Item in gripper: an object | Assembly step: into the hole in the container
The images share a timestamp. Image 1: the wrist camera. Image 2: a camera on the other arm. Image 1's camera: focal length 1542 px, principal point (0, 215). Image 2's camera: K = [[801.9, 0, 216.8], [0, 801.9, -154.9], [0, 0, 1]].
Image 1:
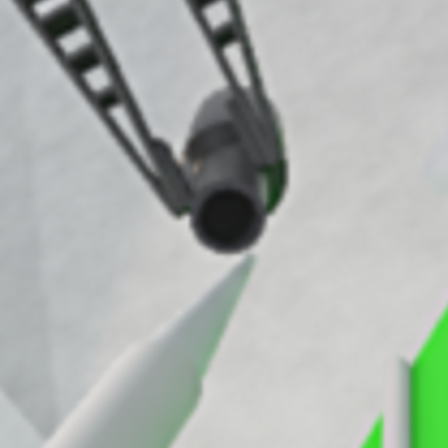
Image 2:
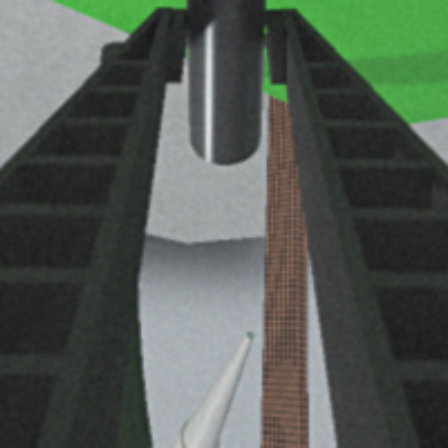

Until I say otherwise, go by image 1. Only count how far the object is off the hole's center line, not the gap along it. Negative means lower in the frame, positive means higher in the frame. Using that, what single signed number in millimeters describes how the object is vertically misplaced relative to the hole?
+5.1 mm
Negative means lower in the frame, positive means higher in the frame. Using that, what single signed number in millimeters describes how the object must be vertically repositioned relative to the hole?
-5.1 mm
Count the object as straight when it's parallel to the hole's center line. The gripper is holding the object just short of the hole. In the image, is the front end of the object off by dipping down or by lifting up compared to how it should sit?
up
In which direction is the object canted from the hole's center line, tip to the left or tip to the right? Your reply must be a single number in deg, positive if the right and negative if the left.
+13
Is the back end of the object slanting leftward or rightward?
It slants leftward.
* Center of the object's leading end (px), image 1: (250, 258)
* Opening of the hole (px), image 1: (228, 217)
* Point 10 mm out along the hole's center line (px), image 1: (226, 227)
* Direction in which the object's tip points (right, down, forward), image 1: [0.38, -0.29, 0.88]
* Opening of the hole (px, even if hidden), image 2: (225, 135)
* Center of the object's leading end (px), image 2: (250, 335)
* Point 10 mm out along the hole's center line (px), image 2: (224, 171)
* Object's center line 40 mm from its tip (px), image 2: (206, 426)
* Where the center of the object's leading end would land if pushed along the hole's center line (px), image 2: (257, 146)
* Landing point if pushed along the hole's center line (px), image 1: (252, 190)
